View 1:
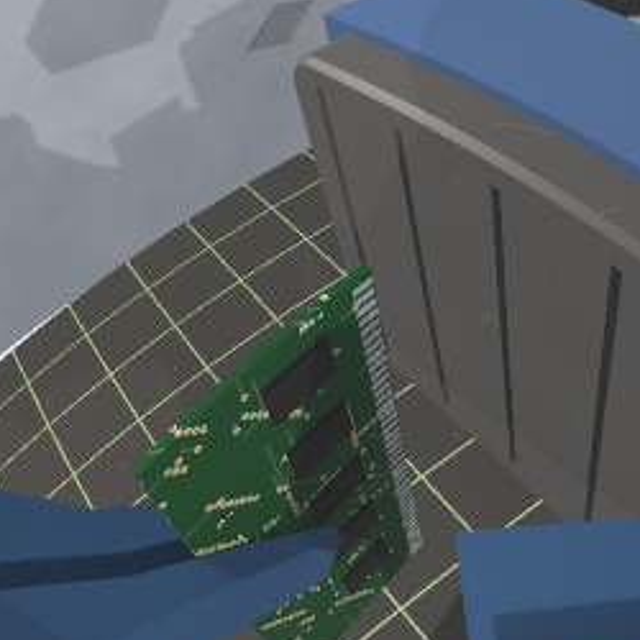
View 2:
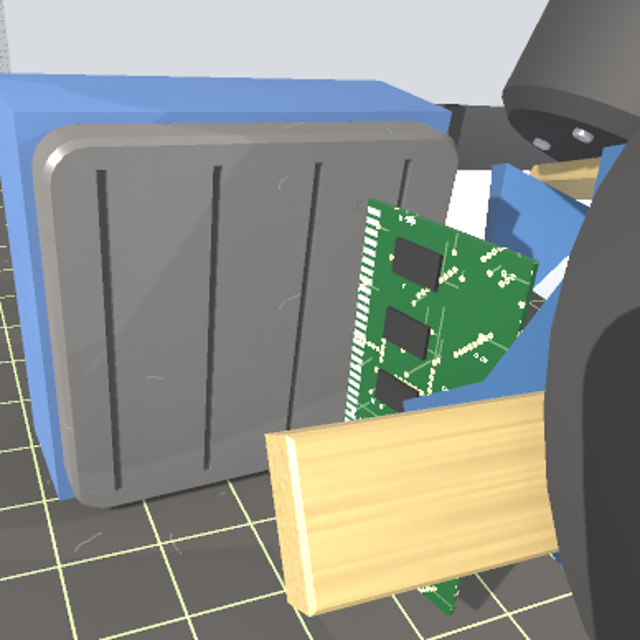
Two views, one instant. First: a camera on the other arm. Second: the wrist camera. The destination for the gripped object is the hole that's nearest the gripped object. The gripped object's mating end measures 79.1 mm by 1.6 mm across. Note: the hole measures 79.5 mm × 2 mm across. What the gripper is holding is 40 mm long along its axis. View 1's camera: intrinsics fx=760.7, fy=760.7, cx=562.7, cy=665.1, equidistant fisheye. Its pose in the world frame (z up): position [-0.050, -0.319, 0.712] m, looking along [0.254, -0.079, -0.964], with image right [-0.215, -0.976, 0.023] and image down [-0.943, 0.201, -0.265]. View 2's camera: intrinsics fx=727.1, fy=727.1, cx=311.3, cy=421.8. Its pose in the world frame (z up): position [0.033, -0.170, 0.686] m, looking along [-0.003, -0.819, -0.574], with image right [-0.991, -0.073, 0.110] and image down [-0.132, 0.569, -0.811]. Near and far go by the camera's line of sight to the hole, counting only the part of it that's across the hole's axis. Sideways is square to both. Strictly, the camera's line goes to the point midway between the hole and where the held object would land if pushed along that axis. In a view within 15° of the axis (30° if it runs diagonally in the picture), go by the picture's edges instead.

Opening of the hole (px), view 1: (505, 355)
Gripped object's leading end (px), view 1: (399, 435)
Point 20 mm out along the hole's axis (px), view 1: (420, 419)
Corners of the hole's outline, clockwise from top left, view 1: (491, 191), (500, 197), (516, 464), (510, 458)
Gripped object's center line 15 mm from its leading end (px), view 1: (339, 494)
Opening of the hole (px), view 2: (300, 325)
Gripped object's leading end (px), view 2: (350, 376)
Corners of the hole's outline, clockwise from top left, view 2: (314, 168), (322, 168), (290, 447), (283, 449)
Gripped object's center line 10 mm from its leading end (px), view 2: (380, 396)
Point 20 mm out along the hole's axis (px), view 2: (340, 366)
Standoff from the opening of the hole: 24.8 mm
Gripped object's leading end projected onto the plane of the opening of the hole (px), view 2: (300, 325)
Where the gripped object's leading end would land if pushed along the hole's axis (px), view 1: (505, 355)

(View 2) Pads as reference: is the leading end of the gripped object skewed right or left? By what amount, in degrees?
14.2° left

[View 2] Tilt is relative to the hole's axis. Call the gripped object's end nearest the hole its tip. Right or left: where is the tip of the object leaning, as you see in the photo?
left

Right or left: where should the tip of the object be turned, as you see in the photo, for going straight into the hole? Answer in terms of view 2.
right

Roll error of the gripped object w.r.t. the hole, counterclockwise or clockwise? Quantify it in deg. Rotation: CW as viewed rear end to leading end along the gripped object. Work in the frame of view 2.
0.0°
